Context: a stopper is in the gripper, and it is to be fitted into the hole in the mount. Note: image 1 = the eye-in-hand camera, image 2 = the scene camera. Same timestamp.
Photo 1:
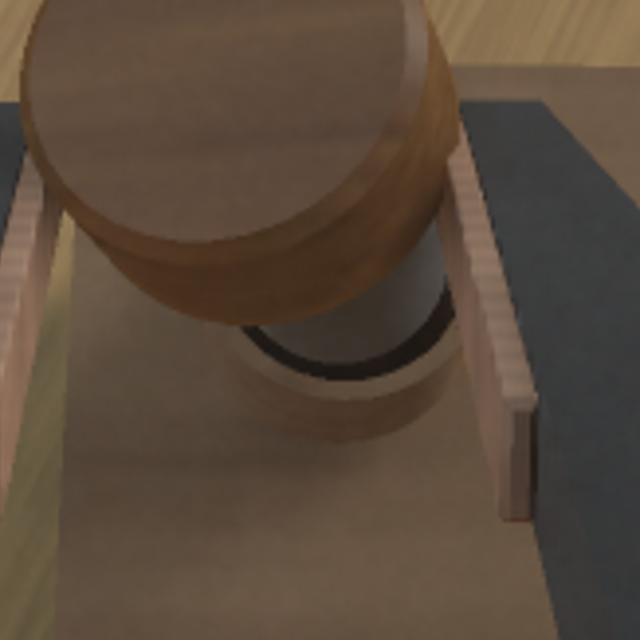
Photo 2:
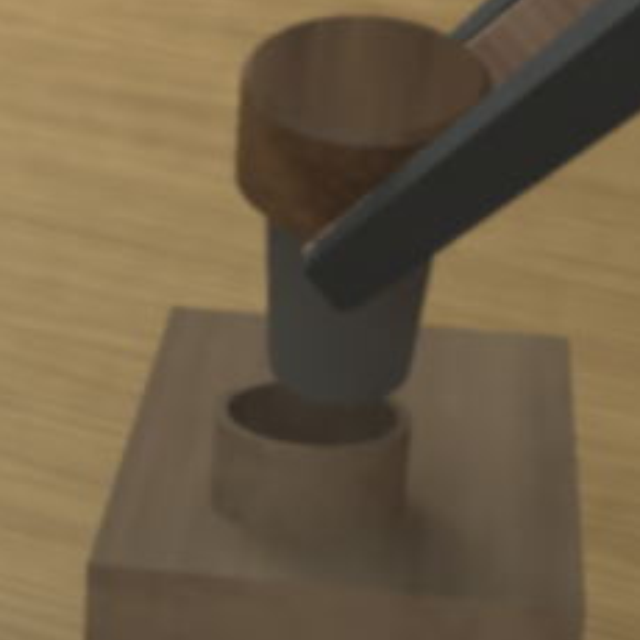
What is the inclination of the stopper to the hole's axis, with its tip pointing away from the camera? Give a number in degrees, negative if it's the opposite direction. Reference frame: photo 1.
+3
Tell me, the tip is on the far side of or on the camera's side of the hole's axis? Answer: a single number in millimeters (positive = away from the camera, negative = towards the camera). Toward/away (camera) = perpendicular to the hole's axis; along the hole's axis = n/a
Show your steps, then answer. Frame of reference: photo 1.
Photo 1: tip at (343, 259), hole at (342, 259)
Photo 2: tip at (338, 361), hole at (312, 412)
Let g be the gap along the axis, d the offset away from photo 1's camera, and s the offset to the right in photo 1
s ≈ 0.1 mm
In photo 1 it looks 0.0 mm out along the axis: 0.36 g + 0.93 d = 0.0
In photo 2 it looks 5.5 mm out along the axis: 0.93 g + 0.06 d + 0.37 s = 5.5
Solving: g = 6.0 mm, d = -2.3 mm
Answer: -2.3
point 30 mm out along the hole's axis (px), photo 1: (364, 81)
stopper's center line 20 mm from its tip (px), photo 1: (275, 151)
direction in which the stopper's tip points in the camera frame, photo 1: [0.27, 0.49, 0.83]
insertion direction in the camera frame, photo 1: [0.01, 0.52, 0.86]
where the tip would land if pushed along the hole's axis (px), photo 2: (334, 414)
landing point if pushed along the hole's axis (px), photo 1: (339, 289)
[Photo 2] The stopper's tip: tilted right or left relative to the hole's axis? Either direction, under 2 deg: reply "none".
none
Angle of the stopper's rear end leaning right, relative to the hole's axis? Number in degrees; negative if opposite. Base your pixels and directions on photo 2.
+1
